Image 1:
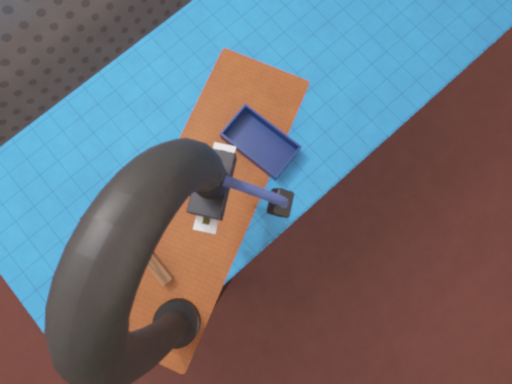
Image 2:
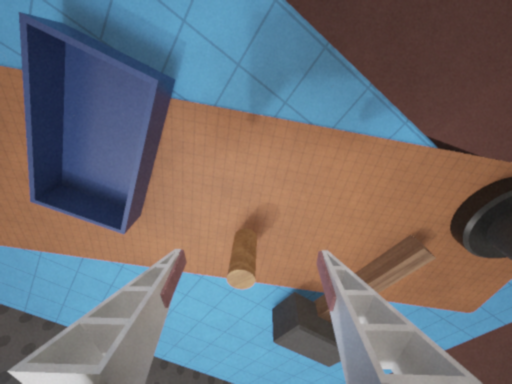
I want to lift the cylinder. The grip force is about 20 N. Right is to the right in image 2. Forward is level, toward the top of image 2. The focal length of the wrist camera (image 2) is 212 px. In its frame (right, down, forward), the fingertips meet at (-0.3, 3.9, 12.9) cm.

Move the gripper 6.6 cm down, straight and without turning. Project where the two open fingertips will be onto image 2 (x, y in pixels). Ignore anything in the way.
(209, 200) and (300, 200)

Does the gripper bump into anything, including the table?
No
